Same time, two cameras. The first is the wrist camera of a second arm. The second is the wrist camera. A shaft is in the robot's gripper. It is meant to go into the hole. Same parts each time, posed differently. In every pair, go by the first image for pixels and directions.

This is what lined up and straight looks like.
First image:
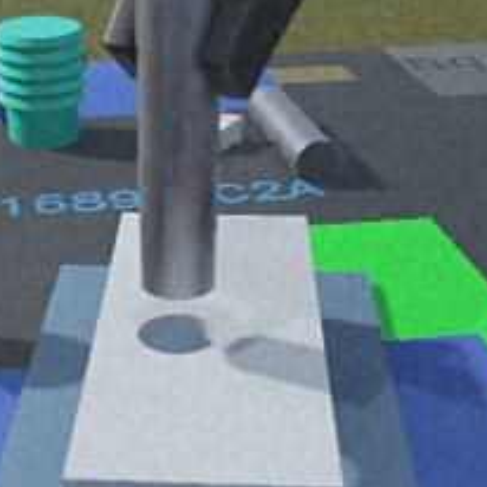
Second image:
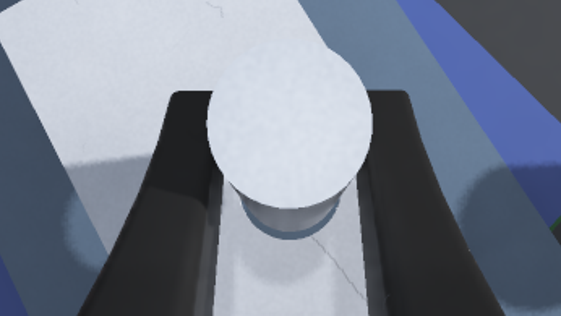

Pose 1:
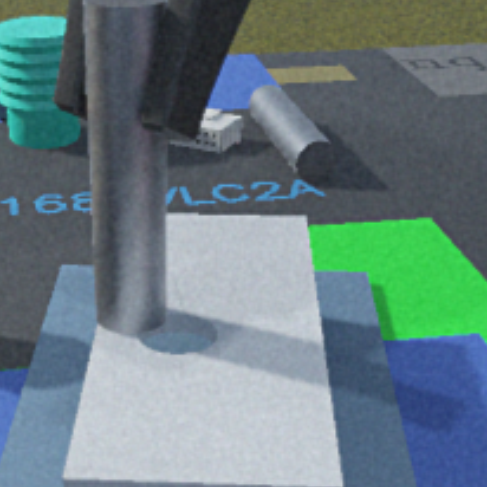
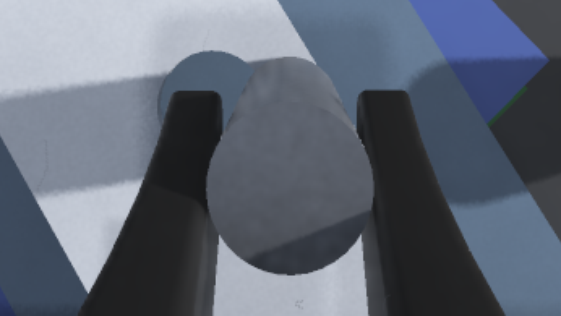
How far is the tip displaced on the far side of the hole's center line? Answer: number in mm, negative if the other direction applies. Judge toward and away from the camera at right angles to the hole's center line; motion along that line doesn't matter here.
+6.7

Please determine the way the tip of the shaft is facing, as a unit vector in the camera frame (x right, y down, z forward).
[0.00, 0.83, 0.55]

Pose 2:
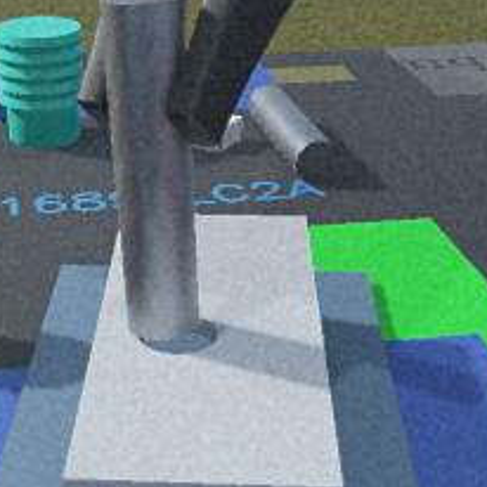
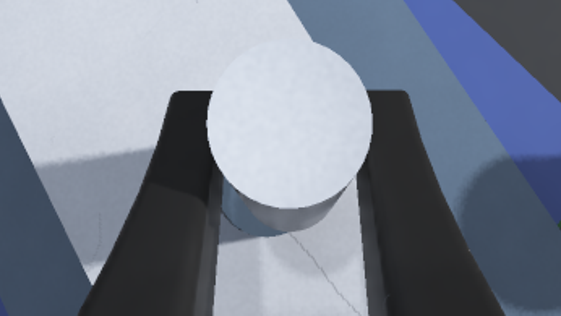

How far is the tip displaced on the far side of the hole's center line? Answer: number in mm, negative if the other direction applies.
+2.1

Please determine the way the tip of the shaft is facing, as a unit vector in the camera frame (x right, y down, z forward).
[0.06, 0.85, 0.53]

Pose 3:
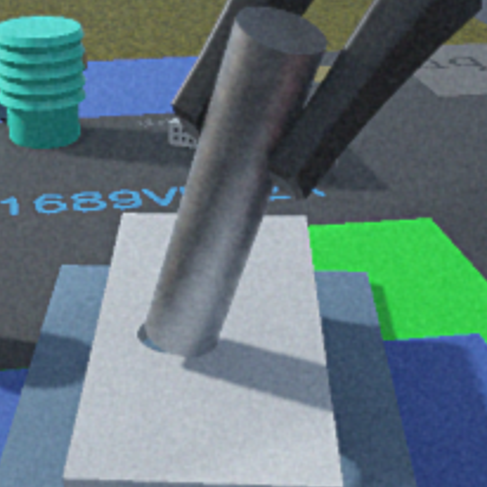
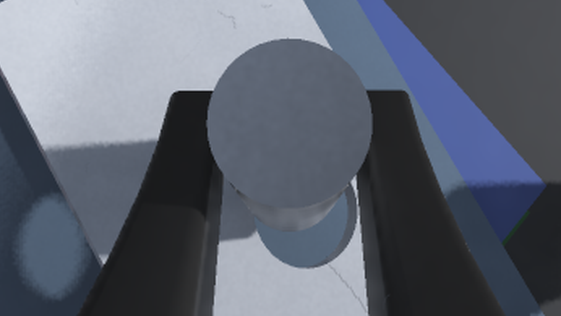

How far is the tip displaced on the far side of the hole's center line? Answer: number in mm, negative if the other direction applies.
-5.4

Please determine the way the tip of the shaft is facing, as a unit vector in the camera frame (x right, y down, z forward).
[-0.23, 0.68, 0.69]
